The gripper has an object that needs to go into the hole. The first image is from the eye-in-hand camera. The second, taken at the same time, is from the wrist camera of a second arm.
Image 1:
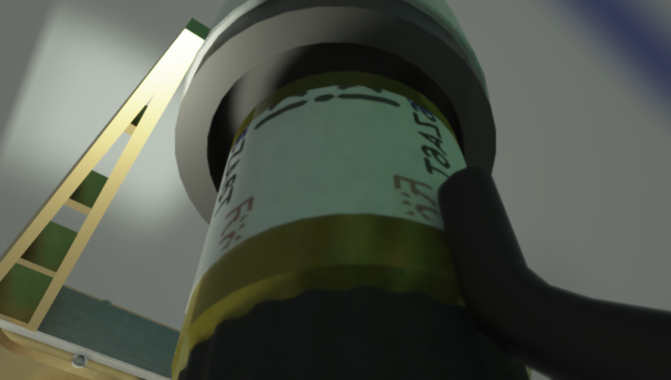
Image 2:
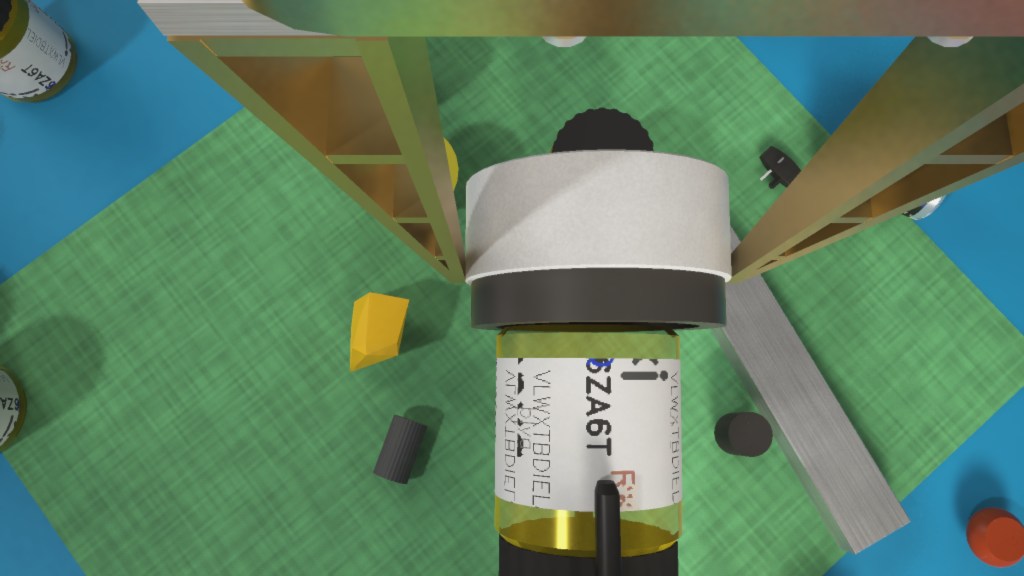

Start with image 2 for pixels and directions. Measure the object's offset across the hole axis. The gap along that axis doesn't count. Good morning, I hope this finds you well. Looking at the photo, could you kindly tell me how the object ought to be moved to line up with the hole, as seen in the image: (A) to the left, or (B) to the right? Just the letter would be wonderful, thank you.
B
